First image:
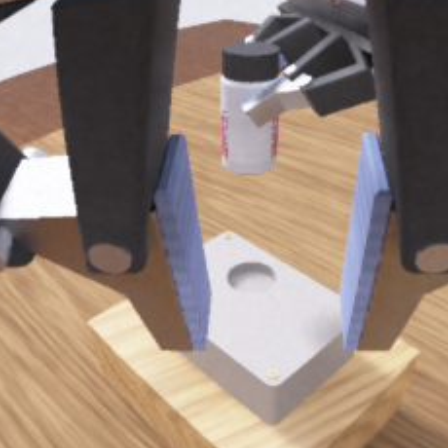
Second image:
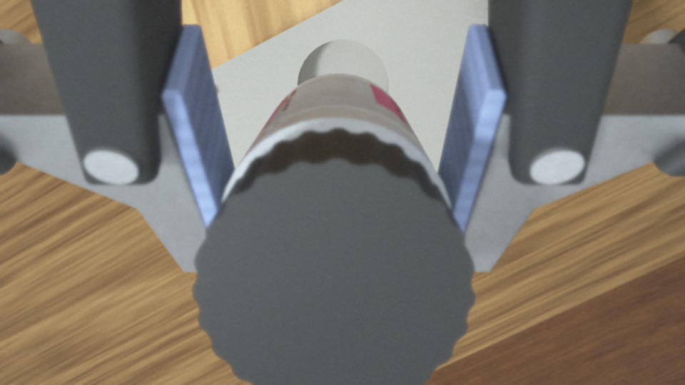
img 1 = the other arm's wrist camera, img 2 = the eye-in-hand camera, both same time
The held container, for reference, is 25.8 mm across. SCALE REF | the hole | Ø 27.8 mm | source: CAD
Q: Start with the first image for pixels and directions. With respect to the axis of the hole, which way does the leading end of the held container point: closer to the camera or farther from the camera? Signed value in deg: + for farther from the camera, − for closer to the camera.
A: 1

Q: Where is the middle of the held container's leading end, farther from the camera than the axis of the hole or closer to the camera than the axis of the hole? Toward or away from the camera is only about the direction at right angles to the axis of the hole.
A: Closer

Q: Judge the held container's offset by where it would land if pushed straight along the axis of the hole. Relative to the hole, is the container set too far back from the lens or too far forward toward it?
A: Too far forward toward the lens, 0.8 mm.

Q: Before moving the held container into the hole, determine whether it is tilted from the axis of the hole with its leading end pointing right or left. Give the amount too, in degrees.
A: 0°
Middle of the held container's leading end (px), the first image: (249, 164)
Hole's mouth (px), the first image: (251, 276)
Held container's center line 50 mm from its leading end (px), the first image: (250, 62)
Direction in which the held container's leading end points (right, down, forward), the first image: [-0.04, 0.75, 0.66]
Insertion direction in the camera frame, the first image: [-0.03, 0.77, 0.64]
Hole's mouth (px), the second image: (342, 86)
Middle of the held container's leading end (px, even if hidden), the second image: (338, 143)
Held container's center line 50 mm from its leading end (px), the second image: (335, 262)
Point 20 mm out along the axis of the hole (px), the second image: (341, 96)
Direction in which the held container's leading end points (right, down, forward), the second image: [0.00, -0.32, 0.95]
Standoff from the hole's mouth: 69.6 mm
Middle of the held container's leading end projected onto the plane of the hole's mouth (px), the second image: (344, 89)
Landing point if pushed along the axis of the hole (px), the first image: (250, 277)
